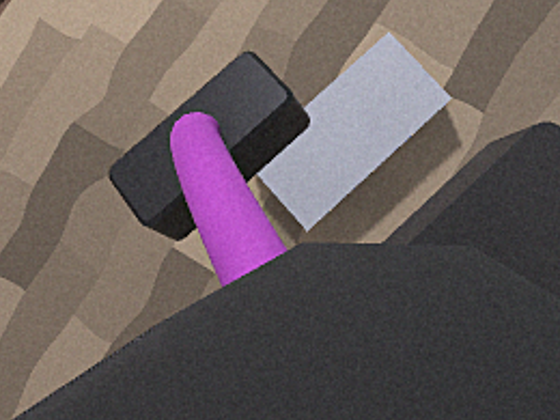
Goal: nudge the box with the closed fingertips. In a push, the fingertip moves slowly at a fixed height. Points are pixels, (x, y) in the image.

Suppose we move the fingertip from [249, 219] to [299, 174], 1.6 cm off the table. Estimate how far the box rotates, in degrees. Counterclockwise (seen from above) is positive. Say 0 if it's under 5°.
0
